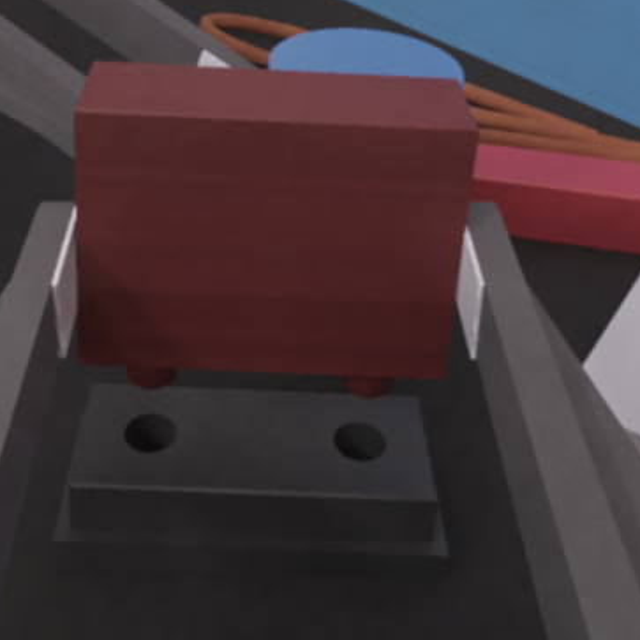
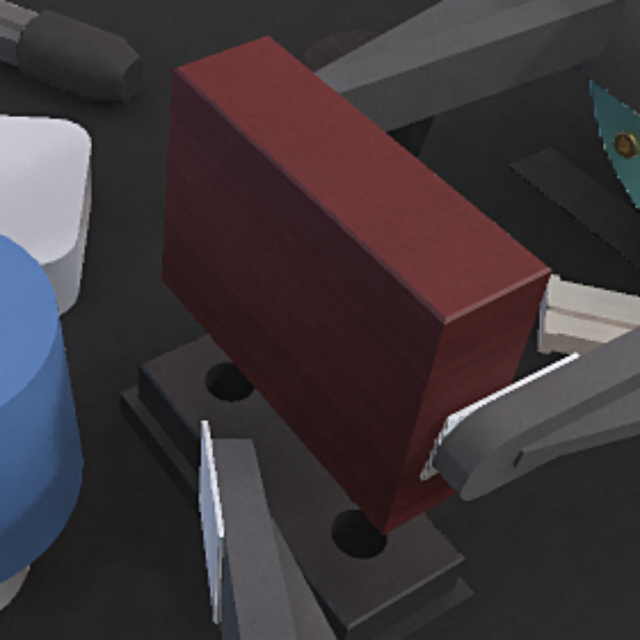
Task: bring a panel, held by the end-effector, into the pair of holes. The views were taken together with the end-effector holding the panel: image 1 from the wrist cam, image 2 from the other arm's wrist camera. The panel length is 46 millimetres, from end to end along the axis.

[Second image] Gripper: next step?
It's lined up and straight, so slide it straight in.
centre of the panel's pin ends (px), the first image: (259, 379)
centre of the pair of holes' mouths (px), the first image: (255, 436)
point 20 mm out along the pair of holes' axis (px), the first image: (262, 325)
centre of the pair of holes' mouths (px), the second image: (290, 453)
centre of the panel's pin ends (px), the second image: (299, 408)
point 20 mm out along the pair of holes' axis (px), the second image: (307, 364)
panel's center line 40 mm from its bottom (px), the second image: (338, 196)
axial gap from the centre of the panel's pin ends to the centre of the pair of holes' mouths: 10.6 mm
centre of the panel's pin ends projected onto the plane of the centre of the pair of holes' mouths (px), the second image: (290, 453)
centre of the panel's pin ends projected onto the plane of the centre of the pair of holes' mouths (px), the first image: (255, 436)
